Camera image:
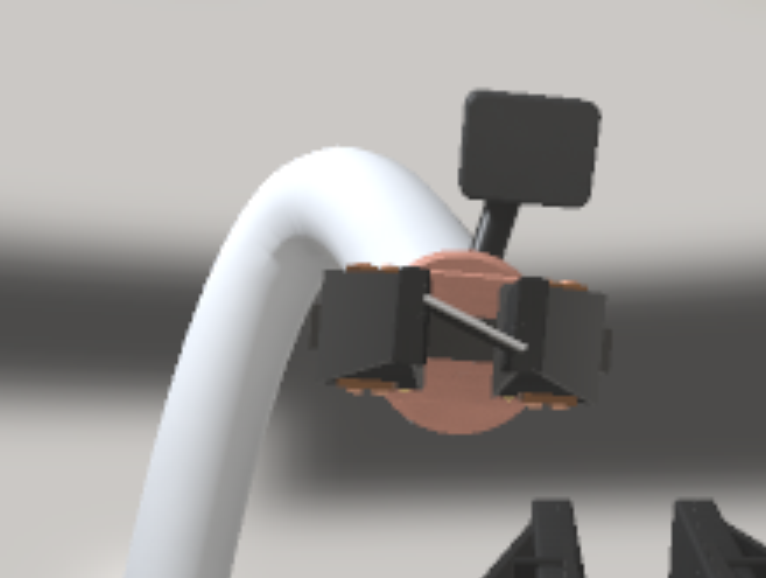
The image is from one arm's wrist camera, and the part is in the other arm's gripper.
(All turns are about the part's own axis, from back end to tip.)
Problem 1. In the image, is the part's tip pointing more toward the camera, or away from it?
toward

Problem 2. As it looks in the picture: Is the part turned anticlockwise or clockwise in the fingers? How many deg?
clockwise, 22 degrees

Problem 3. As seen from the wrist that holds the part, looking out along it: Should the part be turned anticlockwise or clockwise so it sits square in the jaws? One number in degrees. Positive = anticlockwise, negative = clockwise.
-22

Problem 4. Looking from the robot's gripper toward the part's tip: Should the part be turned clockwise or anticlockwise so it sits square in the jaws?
clockwise

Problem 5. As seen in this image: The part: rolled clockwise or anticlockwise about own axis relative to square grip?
clockwise
